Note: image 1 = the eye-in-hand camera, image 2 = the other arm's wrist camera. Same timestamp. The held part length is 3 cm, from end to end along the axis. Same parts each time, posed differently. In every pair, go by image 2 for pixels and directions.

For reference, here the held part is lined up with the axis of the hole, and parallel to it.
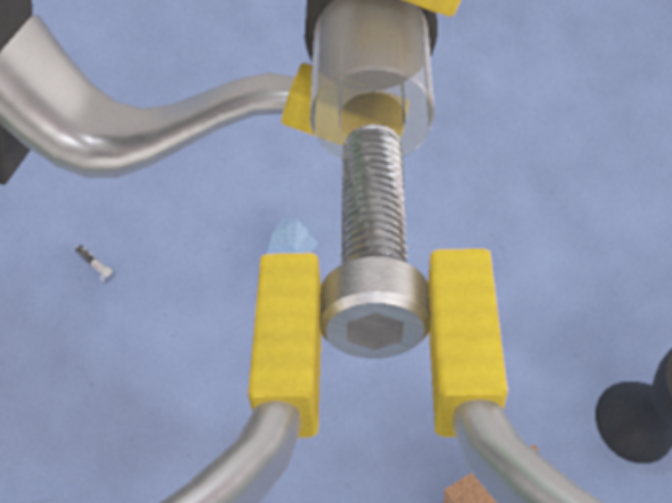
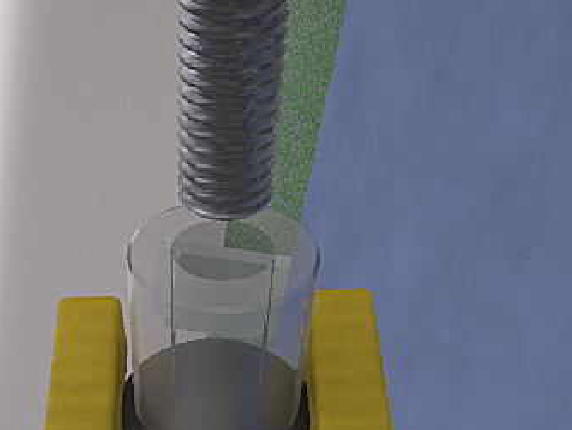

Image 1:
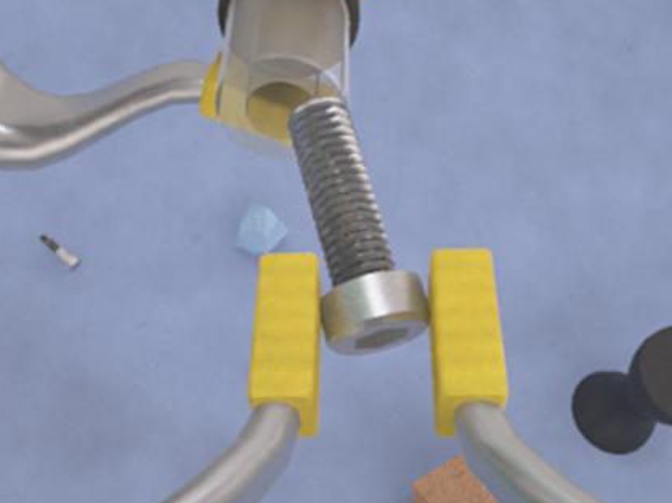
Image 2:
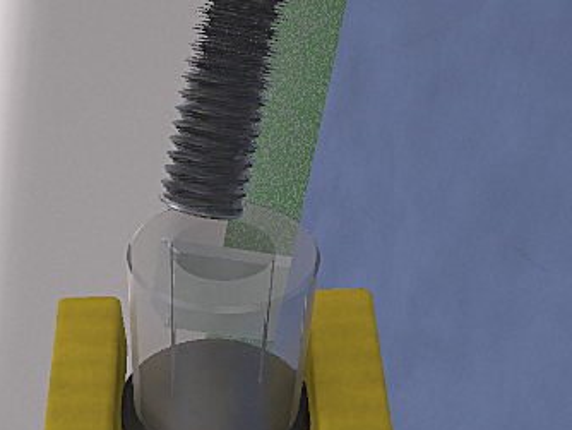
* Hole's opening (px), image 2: (222,249)

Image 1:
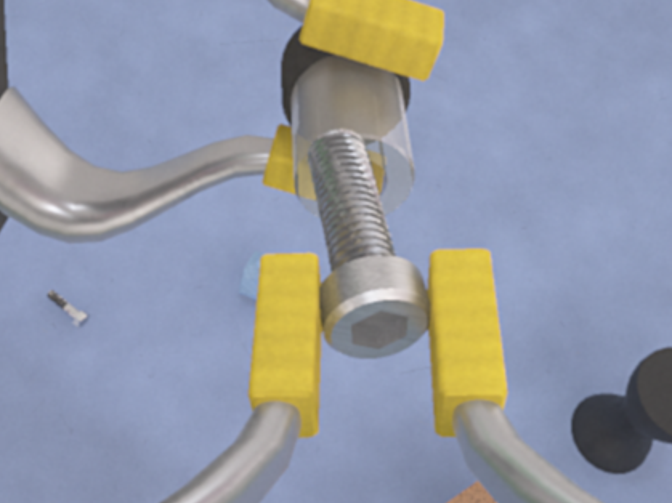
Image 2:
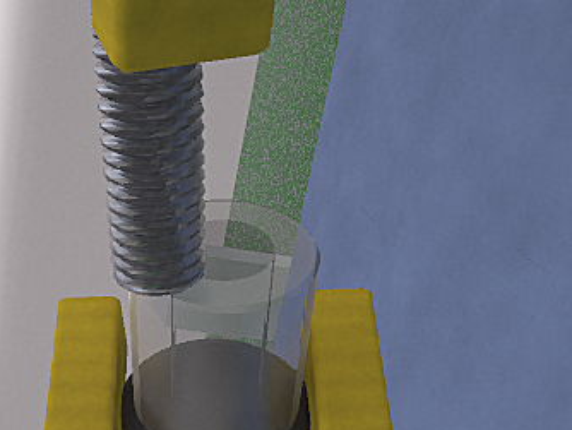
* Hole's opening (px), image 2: (222,249)

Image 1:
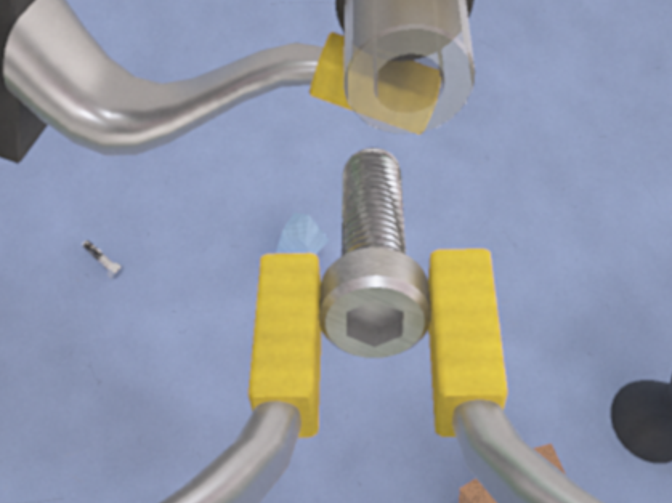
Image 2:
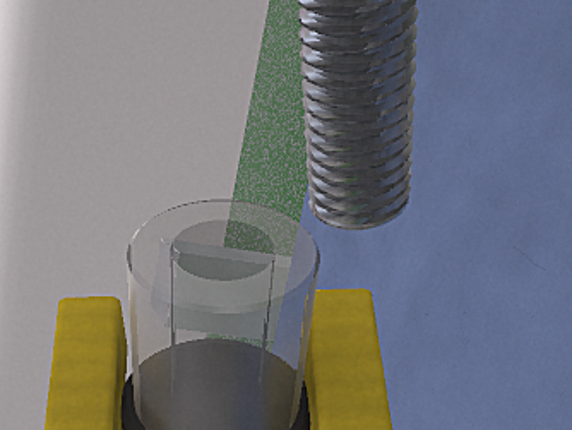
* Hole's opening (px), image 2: (222,249)

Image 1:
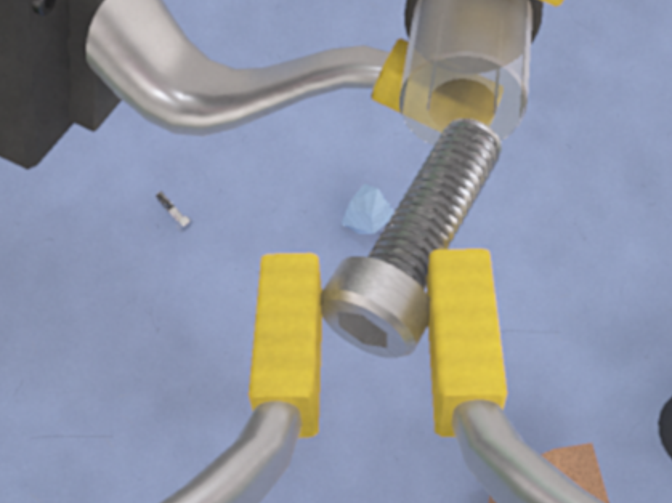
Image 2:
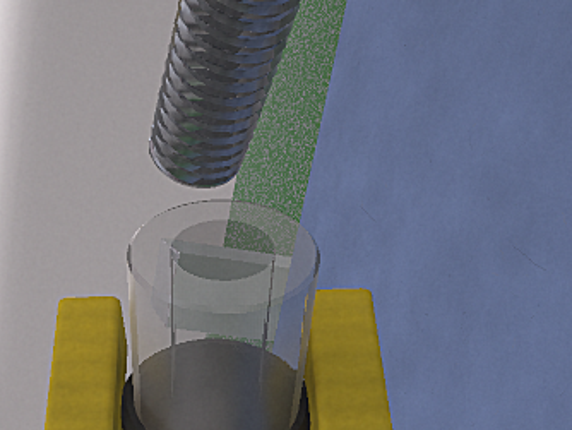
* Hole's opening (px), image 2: (222,249)
